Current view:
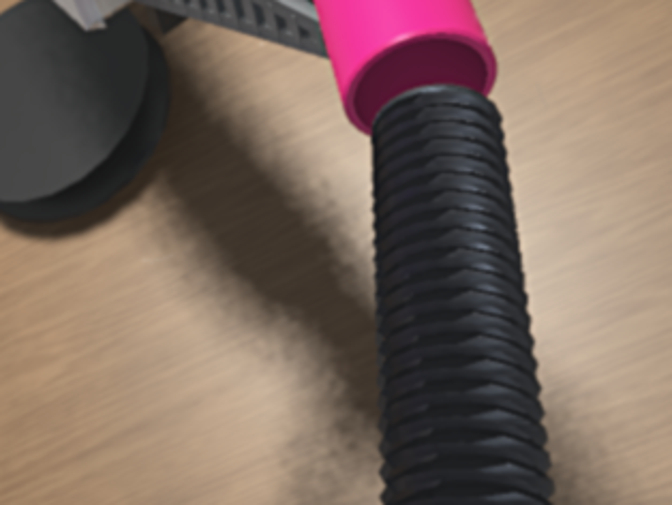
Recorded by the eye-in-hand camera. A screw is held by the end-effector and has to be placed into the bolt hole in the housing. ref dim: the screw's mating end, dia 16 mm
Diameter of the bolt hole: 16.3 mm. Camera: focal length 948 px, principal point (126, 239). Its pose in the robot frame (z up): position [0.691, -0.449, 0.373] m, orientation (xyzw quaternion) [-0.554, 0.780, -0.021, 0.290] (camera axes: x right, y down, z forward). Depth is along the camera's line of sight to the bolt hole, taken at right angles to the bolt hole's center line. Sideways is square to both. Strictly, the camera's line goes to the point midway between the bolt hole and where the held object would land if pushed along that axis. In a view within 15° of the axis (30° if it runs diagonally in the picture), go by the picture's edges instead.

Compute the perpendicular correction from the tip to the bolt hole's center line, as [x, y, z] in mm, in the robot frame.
[0.8, 0.1, 3.6]
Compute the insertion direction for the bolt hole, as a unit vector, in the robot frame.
[0.97, -0.08, -0.22]
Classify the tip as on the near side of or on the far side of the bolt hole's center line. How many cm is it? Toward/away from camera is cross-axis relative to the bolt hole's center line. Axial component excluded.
Far side, 0.37 cm
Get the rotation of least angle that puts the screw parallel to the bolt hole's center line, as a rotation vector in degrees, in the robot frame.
[2, -3, 10]
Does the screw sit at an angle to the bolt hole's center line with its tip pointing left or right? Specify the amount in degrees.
Right, 10°
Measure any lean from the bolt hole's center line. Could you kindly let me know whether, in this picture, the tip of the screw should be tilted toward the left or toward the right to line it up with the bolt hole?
The tip should be tilted toward the left.
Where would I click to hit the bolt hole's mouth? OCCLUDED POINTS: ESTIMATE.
(419, 90)
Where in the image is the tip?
(434, 126)
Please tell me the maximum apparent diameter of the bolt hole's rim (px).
139 px
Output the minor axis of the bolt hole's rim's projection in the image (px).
91 px
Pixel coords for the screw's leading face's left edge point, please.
(376, 139)
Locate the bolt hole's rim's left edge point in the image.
(356, 113)
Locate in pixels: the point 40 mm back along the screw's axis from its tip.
(459, 419)
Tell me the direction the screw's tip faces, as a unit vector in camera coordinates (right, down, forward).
[0.13, -0.80, 0.59]
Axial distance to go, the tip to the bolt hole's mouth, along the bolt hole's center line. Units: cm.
0.32 cm
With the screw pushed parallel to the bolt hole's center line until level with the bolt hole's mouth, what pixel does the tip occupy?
(428, 109)
